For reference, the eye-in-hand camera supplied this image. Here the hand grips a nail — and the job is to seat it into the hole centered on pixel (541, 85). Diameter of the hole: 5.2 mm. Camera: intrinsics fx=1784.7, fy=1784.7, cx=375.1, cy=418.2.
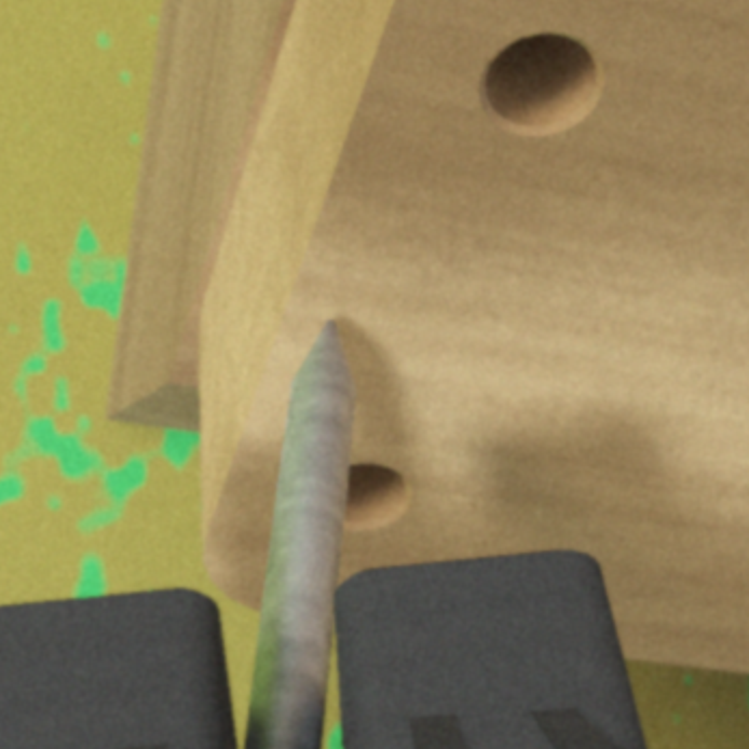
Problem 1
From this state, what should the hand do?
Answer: Swing the nail's rear end 8 degrees right, pivoting on its tip. Move the nail 11.9 mm right and 11.3 mm toward the camera. Then slide it straight in.
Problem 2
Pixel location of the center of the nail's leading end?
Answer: [331, 322]
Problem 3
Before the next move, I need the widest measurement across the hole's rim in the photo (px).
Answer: 114 px
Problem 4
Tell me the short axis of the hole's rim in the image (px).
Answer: 90 px
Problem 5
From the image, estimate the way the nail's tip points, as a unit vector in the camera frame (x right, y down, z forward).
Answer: [0.06, -0.72, 0.69]
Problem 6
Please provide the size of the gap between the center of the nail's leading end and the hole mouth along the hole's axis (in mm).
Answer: 1.6 mm
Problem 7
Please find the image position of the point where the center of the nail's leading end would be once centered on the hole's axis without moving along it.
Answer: [546, 105]
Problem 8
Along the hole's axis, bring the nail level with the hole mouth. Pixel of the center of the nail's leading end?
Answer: [329, 301]
